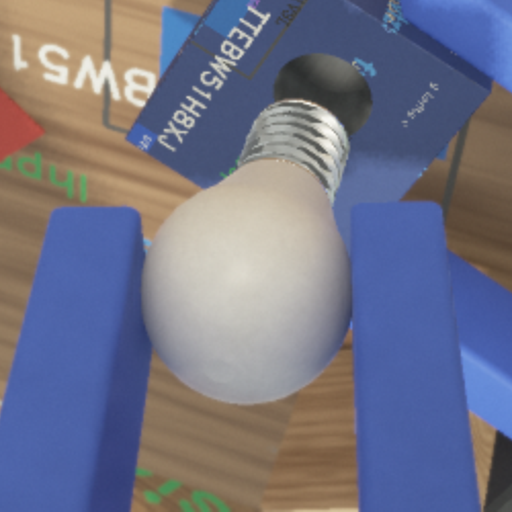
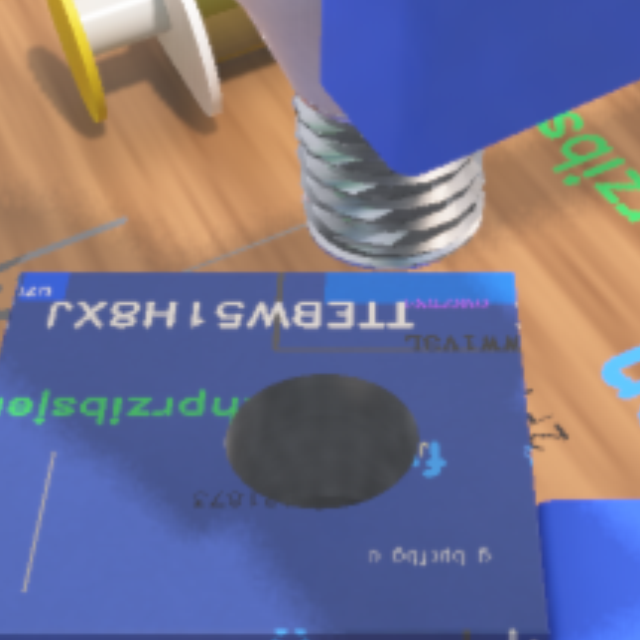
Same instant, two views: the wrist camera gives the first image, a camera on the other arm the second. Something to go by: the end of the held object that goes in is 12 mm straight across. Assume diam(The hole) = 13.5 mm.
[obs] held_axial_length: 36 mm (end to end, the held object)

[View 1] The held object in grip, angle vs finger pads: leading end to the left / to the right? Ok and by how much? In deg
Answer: 12.1 degrees right
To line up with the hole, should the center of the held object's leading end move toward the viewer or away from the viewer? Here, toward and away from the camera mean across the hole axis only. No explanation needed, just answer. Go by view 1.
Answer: away
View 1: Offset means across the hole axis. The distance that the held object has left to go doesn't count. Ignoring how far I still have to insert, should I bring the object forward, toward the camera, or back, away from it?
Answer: I should bring it back.
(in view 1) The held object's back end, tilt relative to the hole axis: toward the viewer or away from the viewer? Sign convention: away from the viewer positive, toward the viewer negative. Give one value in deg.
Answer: 3.6
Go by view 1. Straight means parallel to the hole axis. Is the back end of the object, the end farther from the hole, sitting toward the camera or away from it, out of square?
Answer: Away from it
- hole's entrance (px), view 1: (322, 97)
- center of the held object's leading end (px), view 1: (301, 137)
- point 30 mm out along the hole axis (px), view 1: (270, 239)
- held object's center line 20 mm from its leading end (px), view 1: (260, 252)
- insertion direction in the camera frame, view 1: [0.23, -0.41, 0.88]
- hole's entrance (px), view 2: (322, 438)
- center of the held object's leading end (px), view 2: (395, 217)
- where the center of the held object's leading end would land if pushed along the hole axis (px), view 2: (394, 418)
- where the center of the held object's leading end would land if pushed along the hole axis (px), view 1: (328, 63)
